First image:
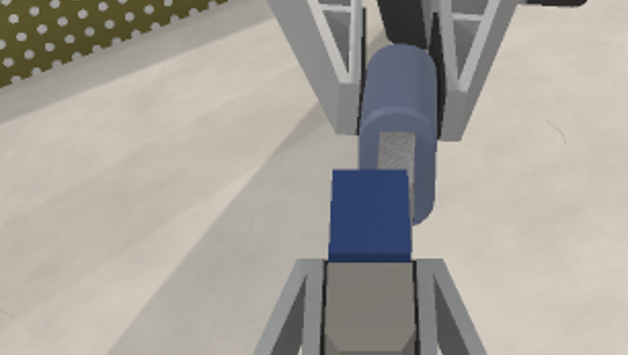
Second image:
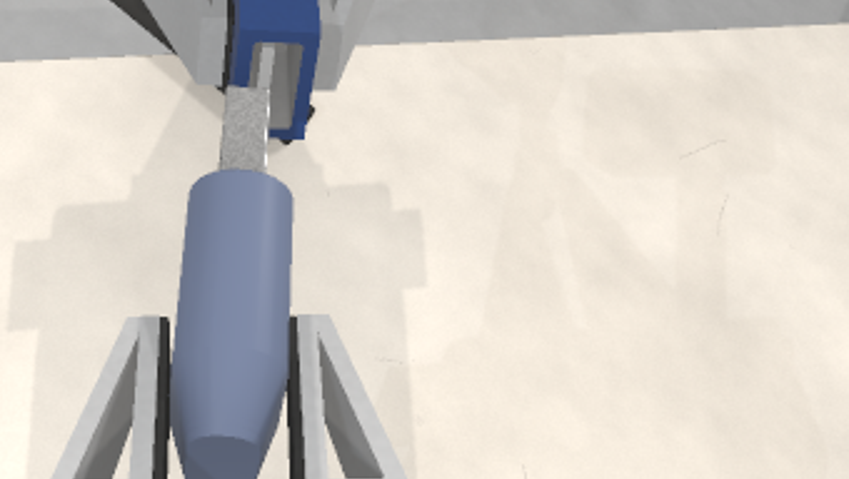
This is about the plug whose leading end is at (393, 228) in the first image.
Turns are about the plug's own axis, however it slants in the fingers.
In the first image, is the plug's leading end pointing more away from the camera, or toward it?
Toward
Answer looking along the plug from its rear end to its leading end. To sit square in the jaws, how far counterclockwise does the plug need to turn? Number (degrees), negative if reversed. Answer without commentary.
3.8
